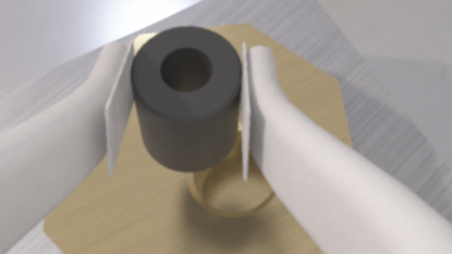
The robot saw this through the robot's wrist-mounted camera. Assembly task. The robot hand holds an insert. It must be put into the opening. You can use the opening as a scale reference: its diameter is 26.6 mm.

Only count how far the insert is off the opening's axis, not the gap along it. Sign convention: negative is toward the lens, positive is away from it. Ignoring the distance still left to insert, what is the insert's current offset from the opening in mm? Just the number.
2.7
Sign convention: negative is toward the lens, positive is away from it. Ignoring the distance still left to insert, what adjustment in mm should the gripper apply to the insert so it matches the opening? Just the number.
-2.7
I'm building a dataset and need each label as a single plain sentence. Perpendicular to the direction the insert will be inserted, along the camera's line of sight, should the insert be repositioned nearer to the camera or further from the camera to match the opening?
It should be repositioned nearer to the camera.
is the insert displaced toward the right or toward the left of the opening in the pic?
toward the left
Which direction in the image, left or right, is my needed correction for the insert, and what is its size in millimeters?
Right, 9.2 mm
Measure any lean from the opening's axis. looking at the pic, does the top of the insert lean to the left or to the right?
right
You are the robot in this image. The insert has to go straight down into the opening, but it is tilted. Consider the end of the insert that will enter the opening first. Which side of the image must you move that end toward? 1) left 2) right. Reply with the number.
2
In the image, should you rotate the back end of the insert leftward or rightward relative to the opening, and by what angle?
Leftward, 7°
